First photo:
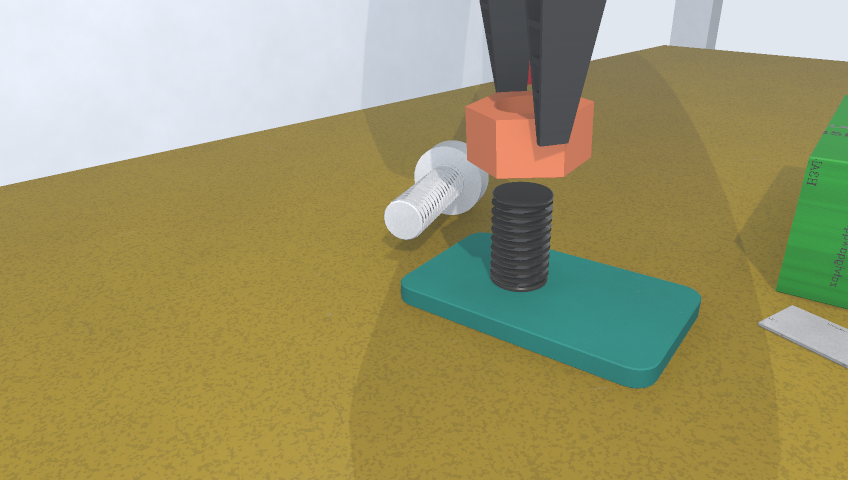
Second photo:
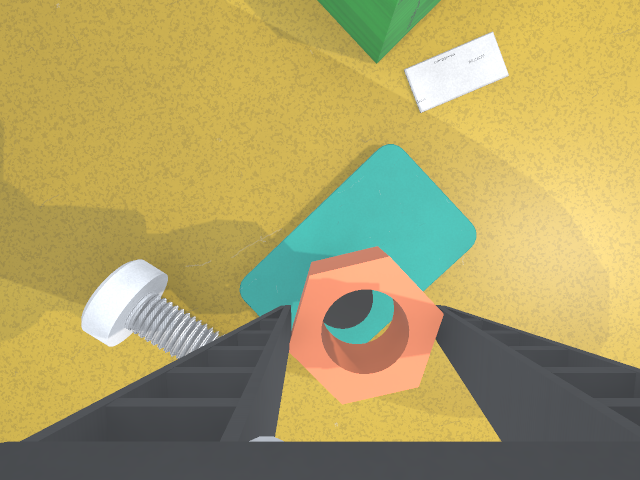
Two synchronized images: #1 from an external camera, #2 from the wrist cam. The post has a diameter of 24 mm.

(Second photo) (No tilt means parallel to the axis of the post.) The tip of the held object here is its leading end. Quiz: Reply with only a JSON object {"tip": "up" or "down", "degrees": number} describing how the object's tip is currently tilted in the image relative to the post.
{"tip": "up", "degrees": 3}

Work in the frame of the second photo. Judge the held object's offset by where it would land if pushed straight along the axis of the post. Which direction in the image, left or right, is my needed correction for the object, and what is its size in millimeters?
Left, 4.4 mm

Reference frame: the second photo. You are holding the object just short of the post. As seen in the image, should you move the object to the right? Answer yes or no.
No

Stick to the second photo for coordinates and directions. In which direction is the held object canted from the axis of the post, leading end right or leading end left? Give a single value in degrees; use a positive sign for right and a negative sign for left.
-1

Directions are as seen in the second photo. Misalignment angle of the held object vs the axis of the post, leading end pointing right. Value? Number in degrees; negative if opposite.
-1
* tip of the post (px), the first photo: (522, 191)
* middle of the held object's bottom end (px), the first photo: (528, 159)
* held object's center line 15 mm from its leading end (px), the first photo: (528, 119)
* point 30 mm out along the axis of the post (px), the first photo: (526, 112)
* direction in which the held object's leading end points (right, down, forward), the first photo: [0.07, 0.89, 0.44]
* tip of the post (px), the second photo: (342, 299)
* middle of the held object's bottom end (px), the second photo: (357, 309)
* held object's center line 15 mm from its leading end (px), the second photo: (362, 325)
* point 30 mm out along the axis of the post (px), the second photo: (347, 323)
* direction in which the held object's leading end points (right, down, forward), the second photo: [0.00, -0.12, 0.99]
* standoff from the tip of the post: 13.9 mm
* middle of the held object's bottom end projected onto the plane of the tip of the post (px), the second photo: (354, 299)
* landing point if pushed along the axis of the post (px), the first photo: (526, 195)
